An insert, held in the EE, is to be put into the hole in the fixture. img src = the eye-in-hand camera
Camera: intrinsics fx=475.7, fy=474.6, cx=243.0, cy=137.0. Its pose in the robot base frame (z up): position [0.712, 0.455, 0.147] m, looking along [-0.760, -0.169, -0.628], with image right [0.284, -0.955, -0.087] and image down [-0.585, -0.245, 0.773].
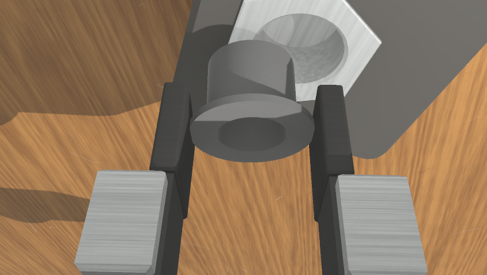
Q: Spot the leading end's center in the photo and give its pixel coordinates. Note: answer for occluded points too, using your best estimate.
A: (250, 67)
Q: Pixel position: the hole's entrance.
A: (298, 53)
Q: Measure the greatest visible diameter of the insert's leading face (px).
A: 85
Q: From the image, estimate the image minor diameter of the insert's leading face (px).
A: 52
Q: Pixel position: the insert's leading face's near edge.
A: (251, 39)
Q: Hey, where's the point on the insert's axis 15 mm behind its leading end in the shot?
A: (251, 115)
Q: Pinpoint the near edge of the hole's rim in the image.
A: (303, 16)
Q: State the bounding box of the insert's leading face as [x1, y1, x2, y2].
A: [208, 39, 293, 91]
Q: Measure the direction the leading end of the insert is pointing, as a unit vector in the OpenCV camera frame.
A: [0.00, -0.88, 0.48]
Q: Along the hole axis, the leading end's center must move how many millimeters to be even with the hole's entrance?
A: 6 mm
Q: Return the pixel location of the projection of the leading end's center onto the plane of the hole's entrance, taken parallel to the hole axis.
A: (252, 53)
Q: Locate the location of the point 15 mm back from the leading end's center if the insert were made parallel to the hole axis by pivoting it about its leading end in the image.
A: (246, 109)
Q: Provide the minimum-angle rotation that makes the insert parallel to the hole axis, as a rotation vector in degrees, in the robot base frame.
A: [-8, 8, 0]
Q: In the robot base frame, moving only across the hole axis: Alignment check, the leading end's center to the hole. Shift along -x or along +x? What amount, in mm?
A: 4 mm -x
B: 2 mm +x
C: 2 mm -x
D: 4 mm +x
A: D
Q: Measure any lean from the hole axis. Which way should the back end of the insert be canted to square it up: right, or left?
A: It should be canted left.
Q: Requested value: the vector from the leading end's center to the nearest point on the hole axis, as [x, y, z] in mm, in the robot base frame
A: [4.3, -11.8, 0.0]
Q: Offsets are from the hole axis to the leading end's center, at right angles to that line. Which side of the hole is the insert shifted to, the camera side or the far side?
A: The far side, 1 mm.
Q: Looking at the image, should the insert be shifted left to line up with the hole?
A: No
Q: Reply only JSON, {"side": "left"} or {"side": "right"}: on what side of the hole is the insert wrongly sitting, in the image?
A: {"side": "left"}
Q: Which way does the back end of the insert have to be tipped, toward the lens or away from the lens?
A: Toward the lens
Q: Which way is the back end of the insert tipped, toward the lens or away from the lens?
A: Away from the lens
